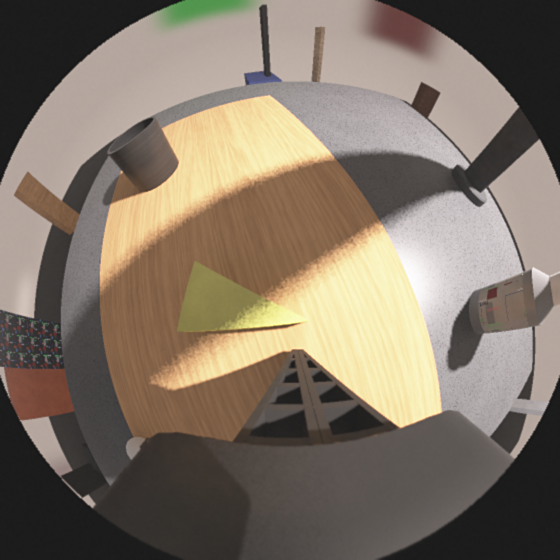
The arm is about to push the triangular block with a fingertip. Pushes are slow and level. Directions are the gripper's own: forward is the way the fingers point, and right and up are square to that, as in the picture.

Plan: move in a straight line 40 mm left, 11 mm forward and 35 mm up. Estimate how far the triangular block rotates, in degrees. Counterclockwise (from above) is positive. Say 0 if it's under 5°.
31

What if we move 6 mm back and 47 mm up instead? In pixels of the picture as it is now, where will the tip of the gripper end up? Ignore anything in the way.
[300, 292]
